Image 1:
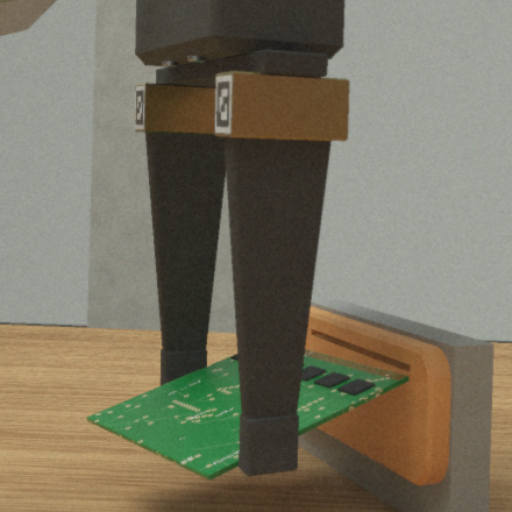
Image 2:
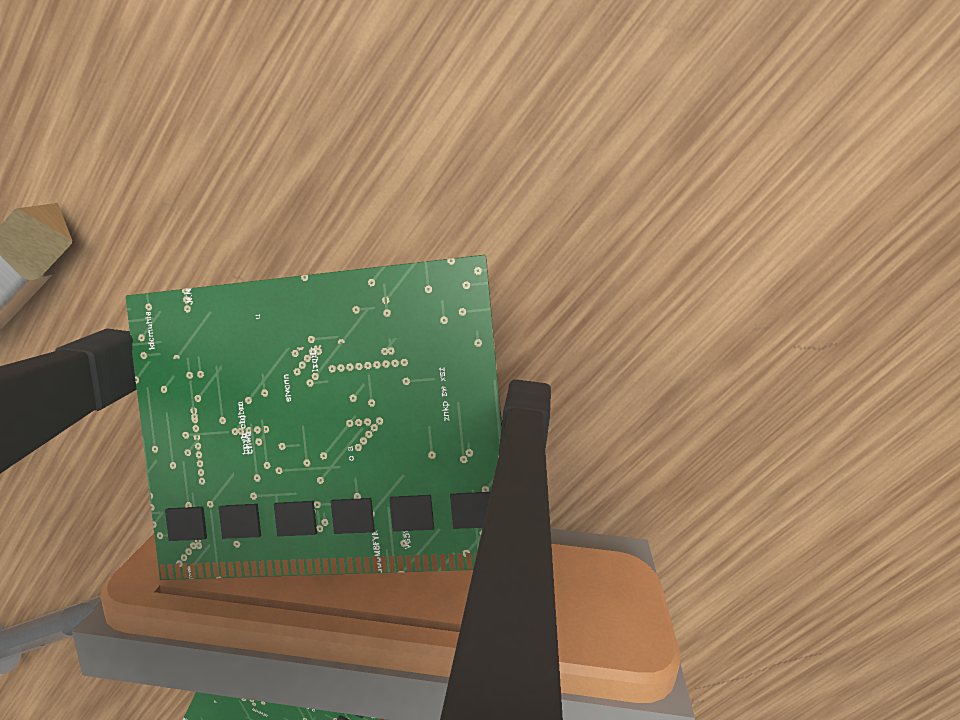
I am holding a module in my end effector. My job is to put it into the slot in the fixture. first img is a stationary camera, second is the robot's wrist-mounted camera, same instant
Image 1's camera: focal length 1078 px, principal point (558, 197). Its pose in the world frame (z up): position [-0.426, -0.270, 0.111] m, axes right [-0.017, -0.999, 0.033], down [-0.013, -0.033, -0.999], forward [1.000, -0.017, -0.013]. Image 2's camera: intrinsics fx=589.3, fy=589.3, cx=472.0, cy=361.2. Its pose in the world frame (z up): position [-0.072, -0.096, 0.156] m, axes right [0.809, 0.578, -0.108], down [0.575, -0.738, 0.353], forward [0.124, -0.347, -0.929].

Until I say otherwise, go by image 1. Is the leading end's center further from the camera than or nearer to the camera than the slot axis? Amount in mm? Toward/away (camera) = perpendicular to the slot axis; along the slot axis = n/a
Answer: Nearer, 1 mm
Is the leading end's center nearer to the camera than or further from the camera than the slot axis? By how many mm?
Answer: Nearer, 1 mm
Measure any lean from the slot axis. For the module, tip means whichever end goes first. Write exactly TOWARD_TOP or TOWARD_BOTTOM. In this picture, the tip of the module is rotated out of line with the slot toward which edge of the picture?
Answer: TOWARD_TOP
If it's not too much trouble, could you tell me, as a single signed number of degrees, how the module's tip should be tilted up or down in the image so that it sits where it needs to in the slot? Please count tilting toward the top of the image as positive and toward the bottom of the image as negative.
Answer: -19°
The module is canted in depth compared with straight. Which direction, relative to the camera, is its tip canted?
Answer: Away from the camera
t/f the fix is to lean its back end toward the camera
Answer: false
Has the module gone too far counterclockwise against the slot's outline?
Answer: No
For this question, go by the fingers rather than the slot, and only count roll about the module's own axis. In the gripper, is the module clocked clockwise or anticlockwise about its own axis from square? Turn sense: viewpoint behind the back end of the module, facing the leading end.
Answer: Clockwise
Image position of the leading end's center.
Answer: (334, 358)
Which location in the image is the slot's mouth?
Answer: (355, 348)
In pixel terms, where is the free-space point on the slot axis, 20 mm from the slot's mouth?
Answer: (300, 351)
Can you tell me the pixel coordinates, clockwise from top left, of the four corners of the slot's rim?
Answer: (312, 329), (408, 364), (407, 371), (312, 335)
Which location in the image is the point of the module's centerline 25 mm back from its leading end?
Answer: (270, 387)
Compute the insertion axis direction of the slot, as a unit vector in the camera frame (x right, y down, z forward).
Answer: [0.84, 0.02, 0.55]
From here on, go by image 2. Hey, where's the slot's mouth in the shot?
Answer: (334, 611)
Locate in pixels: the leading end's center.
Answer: (329, 573)
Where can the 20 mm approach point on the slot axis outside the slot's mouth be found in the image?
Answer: (331, 542)
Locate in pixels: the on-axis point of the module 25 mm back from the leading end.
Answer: (318, 468)
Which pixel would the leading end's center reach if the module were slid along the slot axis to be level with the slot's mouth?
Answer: (330, 602)
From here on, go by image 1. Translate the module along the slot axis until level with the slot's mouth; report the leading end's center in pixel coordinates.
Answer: (357, 356)
